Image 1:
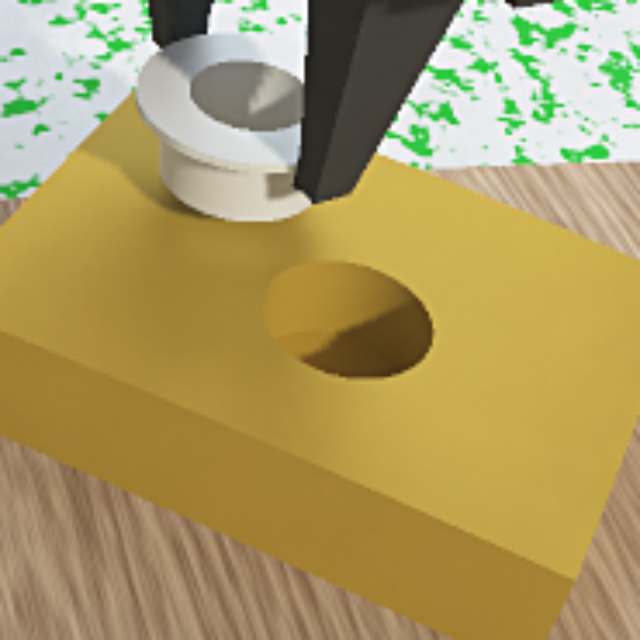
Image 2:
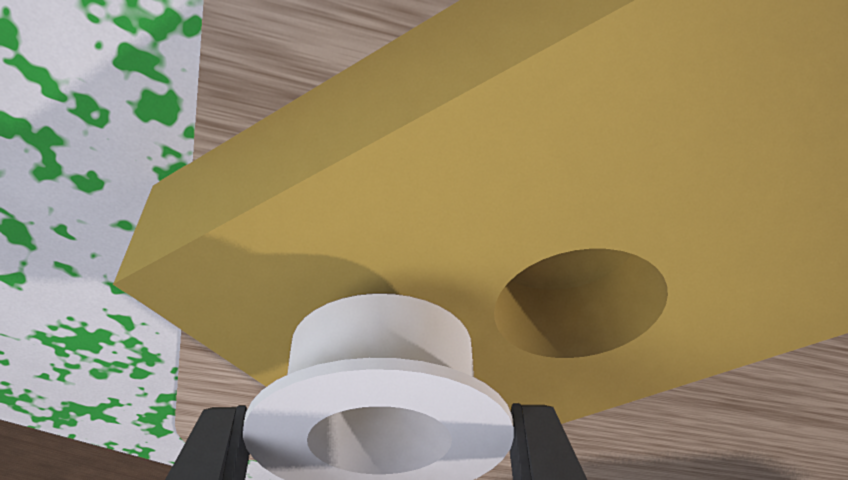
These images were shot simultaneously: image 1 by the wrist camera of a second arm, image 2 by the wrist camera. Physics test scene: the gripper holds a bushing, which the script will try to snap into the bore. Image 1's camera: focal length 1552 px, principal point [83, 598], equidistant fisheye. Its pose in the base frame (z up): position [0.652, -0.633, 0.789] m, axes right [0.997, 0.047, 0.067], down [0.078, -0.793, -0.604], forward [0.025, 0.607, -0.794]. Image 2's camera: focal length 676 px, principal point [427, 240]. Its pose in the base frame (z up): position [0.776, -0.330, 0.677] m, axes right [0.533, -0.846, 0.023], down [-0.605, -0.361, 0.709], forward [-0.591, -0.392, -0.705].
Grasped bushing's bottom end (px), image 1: [240, 169]
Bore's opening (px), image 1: [348, 317]
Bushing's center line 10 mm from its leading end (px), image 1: [246, 130]
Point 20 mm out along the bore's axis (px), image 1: [368, 237]
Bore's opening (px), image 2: [579, 308]
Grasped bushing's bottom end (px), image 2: [382, 350]
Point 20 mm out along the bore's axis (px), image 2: [600, 397]
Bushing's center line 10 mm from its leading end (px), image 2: [380, 397]
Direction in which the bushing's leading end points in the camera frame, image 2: [-0.02, -0.73, 0.69]
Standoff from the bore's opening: 8.6 mm
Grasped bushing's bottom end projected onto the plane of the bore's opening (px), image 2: [383, 313]
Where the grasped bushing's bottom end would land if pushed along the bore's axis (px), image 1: [235, 202]
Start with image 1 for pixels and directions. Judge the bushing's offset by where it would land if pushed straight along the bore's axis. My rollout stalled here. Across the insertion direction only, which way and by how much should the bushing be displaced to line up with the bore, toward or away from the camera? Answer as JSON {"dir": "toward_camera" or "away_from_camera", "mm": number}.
{"dir": "toward_camera", "mm": 28.0}
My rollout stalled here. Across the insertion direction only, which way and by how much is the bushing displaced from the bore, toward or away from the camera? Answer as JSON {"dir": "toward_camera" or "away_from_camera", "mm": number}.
{"dir": "away_from_camera", "mm": 28.0}
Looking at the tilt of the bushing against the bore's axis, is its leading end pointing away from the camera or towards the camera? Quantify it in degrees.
1 deg away
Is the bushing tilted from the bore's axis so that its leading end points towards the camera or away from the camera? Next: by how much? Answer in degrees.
1 deg away
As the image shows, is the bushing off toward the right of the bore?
No
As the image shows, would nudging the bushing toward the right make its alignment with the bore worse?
No
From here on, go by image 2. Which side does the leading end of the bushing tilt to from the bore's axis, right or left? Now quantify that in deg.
0 deg
